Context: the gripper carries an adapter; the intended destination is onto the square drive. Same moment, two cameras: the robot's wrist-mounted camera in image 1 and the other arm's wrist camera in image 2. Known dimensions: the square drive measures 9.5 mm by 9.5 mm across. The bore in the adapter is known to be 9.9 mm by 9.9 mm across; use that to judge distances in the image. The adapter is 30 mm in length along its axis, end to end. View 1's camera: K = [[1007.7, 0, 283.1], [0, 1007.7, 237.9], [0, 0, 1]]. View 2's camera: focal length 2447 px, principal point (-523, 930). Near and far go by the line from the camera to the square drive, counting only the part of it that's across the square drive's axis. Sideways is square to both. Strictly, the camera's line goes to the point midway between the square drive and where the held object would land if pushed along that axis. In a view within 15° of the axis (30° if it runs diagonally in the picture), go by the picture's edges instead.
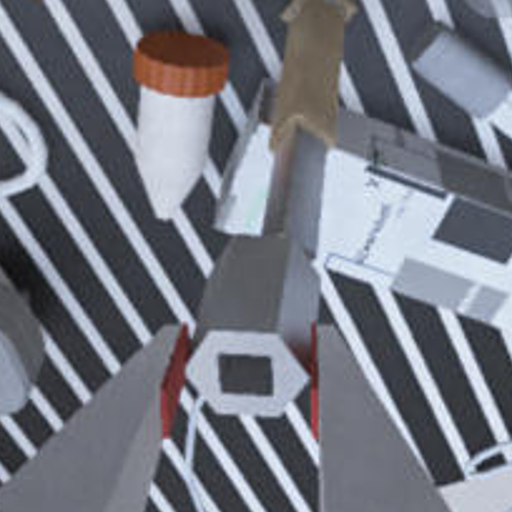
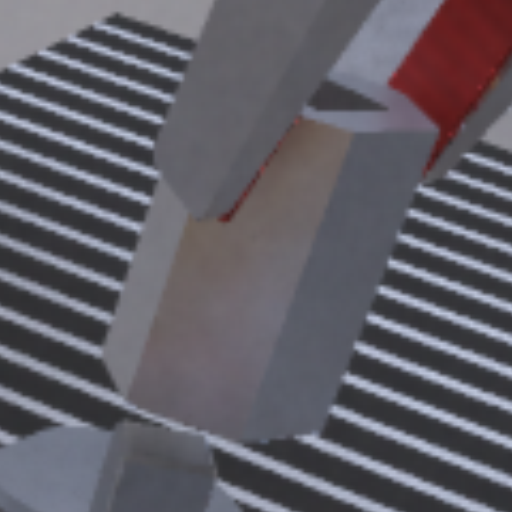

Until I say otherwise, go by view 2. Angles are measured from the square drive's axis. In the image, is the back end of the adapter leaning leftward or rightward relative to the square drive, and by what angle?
Rightward, 1.7°
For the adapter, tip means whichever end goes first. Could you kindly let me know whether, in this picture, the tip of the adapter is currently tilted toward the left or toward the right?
The tip is tilted toward the left.
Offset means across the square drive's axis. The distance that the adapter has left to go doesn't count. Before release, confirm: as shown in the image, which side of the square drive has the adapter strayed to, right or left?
Right
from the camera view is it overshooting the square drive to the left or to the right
to the right
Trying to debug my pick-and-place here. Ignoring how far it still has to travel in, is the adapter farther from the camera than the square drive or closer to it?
Farther
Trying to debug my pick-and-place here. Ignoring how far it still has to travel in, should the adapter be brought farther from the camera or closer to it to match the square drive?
Closer
